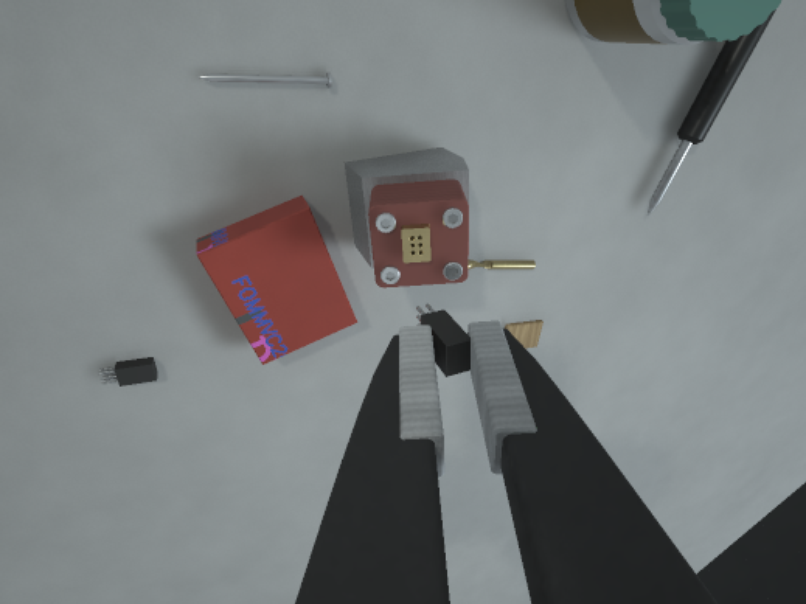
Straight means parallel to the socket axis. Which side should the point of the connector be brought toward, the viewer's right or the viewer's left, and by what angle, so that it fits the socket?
The viewer's right, 19°

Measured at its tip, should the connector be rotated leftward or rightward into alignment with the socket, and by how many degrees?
Rightward, 19°
